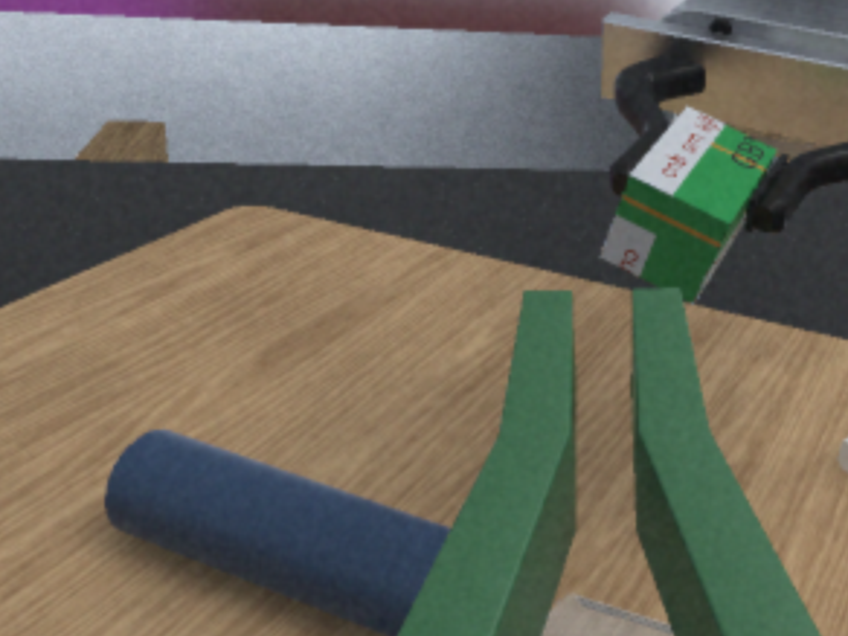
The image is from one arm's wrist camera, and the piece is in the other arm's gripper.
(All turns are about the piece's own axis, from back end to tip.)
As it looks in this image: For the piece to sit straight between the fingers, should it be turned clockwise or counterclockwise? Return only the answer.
Counterclockwise

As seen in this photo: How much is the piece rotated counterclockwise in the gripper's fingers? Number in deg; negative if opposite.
-17

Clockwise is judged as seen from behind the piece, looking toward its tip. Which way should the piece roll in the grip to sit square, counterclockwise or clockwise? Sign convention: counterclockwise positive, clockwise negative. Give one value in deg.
-17
